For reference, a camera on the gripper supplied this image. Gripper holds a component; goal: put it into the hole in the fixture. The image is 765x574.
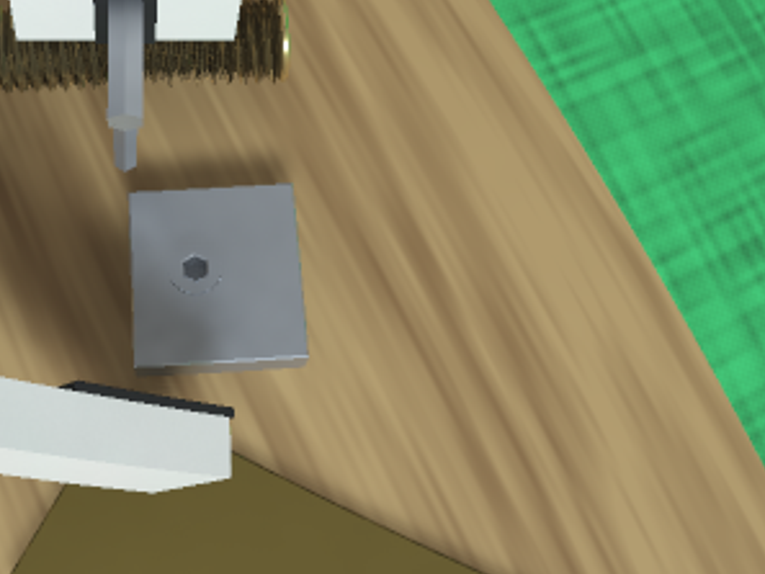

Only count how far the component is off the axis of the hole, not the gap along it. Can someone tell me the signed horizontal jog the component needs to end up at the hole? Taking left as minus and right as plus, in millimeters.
+13 mm

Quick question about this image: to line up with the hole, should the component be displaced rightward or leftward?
It should be displaced rightward.

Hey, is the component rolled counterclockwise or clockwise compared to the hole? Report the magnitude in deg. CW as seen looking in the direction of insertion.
2° clockwise

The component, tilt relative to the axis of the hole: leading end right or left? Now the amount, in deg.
3° left

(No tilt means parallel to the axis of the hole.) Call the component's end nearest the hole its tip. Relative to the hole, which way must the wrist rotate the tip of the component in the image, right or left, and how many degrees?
Right, 3 degrees

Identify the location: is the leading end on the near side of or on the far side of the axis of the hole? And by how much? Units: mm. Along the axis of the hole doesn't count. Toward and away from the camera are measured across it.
21 mm to the far side
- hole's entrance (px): (195, 267)
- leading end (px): (125, 160)
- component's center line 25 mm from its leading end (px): (125, 108)
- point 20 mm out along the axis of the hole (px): (195, 237)
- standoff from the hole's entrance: 9 mm
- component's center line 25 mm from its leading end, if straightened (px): (117, 109)
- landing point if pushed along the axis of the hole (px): (127, 176)
